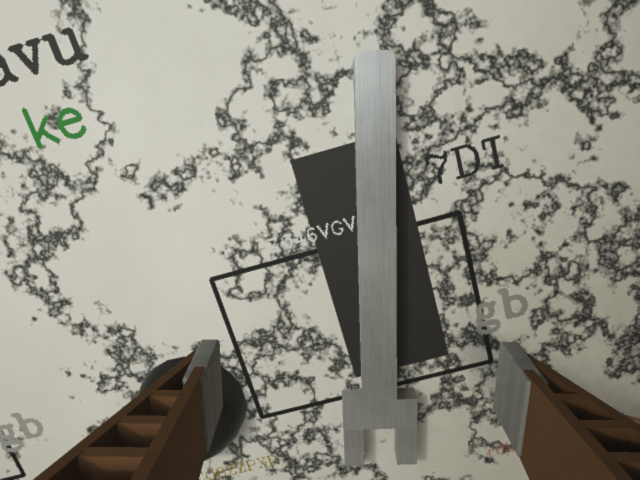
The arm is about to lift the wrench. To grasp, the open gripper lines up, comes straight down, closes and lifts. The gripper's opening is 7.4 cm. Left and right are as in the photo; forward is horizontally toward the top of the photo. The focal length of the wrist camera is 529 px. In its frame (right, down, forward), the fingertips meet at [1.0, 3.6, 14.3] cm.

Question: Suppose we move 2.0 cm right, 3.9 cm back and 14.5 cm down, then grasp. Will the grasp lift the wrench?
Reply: Yes
